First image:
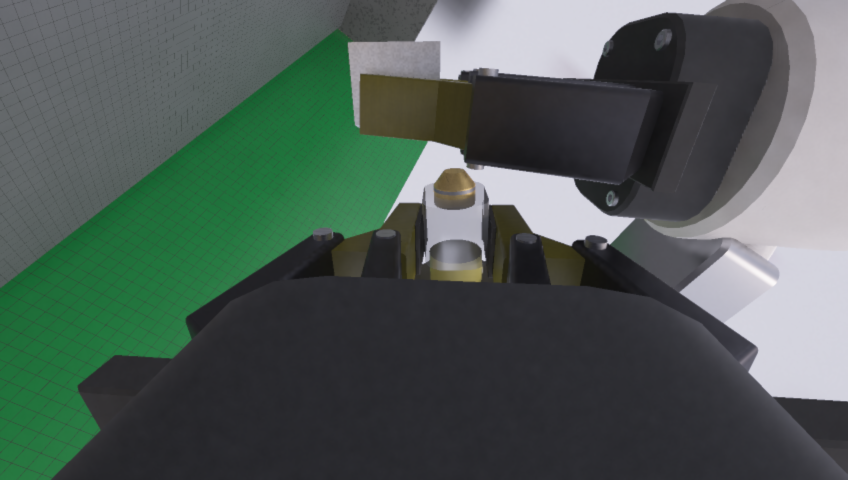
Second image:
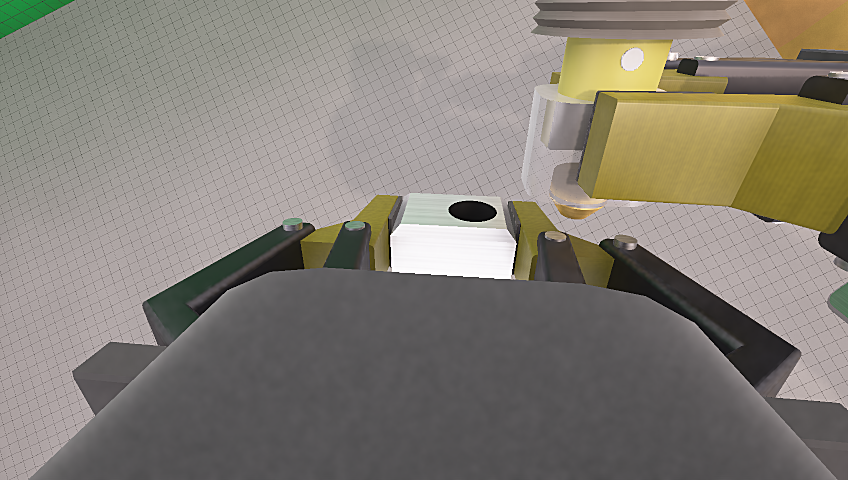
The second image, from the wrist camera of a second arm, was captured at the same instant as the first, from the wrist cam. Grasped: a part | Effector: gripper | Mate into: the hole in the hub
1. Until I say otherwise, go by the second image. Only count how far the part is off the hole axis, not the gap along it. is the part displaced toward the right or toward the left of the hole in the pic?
toward the right
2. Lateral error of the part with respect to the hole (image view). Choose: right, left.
Right
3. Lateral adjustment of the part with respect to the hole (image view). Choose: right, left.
Left
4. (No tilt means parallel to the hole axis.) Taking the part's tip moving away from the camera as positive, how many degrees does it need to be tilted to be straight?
-3°
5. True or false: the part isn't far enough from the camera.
True
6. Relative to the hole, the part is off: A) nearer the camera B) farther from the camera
A
